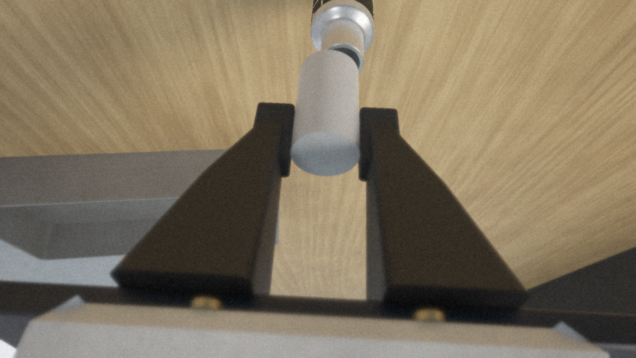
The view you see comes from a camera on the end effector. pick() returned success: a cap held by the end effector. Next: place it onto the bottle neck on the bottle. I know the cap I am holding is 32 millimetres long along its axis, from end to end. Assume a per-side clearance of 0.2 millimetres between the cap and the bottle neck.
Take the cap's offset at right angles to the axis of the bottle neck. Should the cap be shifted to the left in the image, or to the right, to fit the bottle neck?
It should be shifted to the right.
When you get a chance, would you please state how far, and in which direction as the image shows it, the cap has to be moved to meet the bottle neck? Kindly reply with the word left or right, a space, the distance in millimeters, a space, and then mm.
right 3.8 mm
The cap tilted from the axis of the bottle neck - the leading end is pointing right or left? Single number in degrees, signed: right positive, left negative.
0
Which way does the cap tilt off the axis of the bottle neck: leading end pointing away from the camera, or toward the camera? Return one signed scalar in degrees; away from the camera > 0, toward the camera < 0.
-3
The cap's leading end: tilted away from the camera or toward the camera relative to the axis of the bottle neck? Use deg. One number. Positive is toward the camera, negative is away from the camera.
3
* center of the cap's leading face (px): x=328, y=74
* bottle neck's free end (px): x=341, y=63
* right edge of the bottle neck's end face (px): x=363, y=64
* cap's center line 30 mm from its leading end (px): x=325, y=150
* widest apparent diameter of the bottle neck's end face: 44 px
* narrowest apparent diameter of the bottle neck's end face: 37 px
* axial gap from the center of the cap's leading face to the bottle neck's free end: 5.5 mm
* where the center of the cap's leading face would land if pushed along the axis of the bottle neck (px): x=329, y=62
